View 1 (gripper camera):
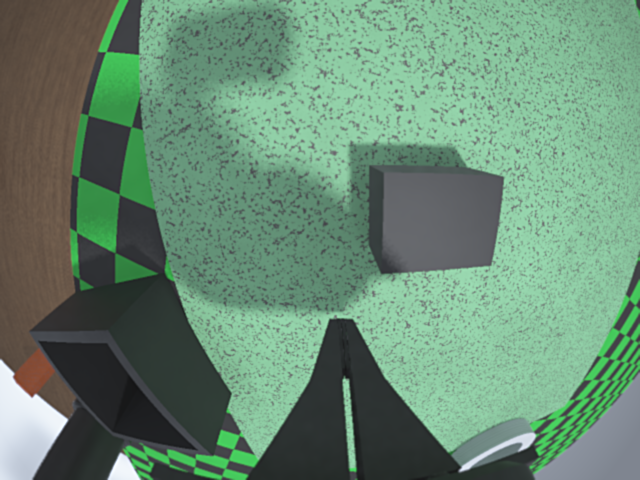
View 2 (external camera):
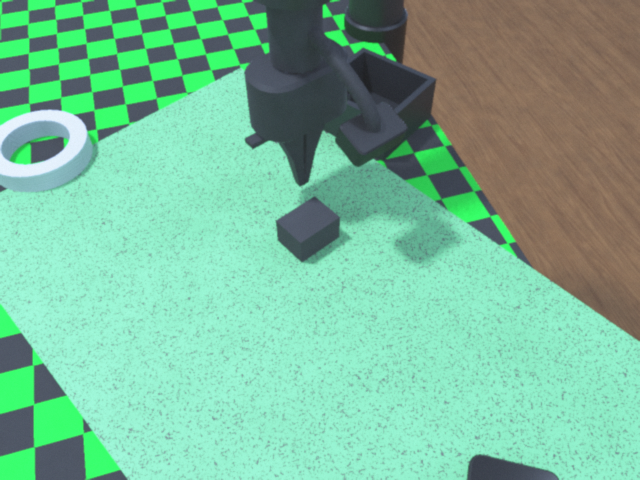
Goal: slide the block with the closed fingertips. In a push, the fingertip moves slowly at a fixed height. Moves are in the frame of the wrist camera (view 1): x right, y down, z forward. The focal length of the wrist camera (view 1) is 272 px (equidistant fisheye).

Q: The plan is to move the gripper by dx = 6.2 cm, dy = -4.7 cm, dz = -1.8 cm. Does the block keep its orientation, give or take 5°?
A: No

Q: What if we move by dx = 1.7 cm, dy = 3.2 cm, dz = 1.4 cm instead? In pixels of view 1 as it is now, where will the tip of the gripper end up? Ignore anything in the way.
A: [365, 364]
